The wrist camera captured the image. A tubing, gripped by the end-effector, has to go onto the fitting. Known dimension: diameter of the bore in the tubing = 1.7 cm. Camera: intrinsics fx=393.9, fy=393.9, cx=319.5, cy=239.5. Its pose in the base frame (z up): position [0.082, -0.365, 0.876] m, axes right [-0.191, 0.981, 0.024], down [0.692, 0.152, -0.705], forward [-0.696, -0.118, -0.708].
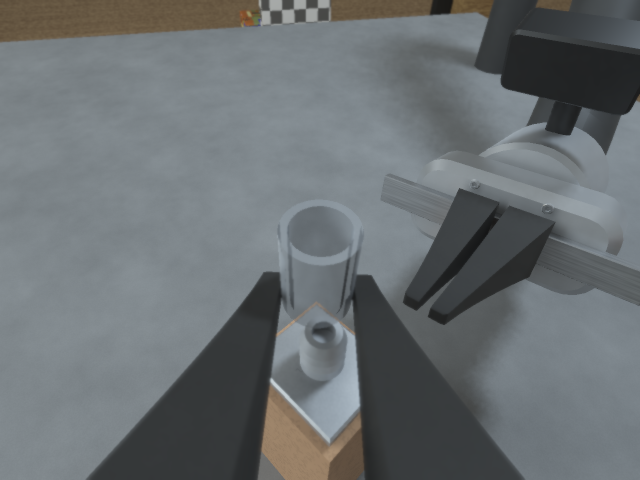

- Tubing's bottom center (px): (316, 297)
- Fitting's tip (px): (323, 331)
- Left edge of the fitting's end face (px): (304, 331)
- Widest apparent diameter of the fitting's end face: 39 px
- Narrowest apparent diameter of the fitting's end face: 33 px
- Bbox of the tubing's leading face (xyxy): [282, 269, 351, 328]
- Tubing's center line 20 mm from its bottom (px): (319, 259)
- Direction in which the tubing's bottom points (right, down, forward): [-0.04, 0.64, 0.77]
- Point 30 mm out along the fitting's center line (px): (327, 274)
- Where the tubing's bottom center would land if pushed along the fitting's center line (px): (316, 322)
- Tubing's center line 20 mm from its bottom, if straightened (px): (318, 254)
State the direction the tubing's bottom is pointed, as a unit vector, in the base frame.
[-0.09, -0.03, -1.00]
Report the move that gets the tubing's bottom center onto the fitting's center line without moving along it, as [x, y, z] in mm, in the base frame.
[3.2, 3.3, 0.0]
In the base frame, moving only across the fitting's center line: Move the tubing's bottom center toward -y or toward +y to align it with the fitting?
+y
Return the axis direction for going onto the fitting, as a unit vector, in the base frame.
[0.00, 0.00, -1.00]
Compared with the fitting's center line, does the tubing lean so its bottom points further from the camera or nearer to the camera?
Further
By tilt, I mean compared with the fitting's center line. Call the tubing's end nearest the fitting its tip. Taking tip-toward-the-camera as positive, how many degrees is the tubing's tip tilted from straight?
-5 degrees
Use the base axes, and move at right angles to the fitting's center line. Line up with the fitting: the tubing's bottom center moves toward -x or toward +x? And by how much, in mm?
3.2 mm +x
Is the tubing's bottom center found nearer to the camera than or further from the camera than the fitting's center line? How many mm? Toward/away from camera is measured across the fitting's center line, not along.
3.6 mm further
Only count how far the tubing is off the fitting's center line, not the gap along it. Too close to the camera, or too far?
Too far.
